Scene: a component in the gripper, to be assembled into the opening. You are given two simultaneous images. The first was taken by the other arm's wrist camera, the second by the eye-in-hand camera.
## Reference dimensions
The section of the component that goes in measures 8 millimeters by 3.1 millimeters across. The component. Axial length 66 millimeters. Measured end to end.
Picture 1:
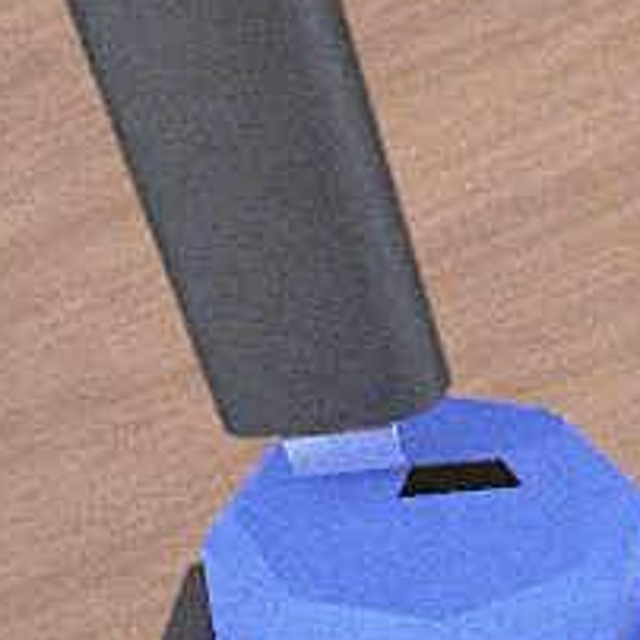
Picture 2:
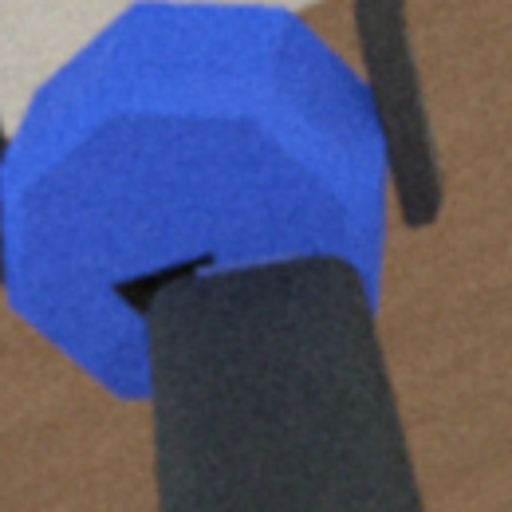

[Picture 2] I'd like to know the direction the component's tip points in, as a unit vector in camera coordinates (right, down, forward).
[-0.18, -0.37, 0.91]
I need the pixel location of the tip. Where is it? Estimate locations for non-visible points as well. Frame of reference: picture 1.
(355, 458)
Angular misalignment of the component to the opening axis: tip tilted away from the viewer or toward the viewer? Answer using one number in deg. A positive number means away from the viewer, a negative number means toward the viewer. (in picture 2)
6
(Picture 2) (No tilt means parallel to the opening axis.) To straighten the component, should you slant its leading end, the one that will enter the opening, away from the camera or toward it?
toward
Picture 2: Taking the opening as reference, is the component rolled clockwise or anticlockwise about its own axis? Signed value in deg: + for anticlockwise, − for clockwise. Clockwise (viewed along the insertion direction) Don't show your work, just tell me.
-14
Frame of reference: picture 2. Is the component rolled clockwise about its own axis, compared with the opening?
Yes
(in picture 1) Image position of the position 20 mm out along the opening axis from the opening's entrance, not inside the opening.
(446, 225)
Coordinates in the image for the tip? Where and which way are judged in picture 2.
(251, 276)
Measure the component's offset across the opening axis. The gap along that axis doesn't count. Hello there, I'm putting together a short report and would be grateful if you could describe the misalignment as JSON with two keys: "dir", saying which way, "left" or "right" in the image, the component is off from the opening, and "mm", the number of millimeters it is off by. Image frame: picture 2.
{"dir": "right", "mm": 5.8}
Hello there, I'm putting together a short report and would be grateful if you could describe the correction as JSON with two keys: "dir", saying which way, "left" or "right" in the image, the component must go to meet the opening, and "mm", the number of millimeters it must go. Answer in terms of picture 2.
{"dir": "left", "mm": 5.8}
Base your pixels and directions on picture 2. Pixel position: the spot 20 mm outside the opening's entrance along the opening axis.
(128, 438)
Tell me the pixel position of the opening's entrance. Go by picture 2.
(170, 288)
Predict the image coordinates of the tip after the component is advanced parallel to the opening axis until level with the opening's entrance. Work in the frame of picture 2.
(255, 261)
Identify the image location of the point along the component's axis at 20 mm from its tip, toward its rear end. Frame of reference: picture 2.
(273, 410)
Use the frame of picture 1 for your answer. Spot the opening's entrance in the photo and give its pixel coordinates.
(458, 476)
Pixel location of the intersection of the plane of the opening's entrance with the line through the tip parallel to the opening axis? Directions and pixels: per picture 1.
(357, 486)
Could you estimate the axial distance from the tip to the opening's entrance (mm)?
2.3
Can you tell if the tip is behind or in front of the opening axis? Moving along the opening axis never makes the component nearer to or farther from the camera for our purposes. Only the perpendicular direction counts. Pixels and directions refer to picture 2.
In front
